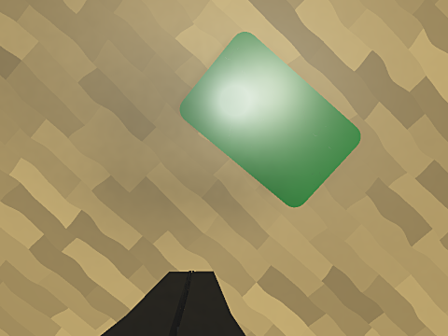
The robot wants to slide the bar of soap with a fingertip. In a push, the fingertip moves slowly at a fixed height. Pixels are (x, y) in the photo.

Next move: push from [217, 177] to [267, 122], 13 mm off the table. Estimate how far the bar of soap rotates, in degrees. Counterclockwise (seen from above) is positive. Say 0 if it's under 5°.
0
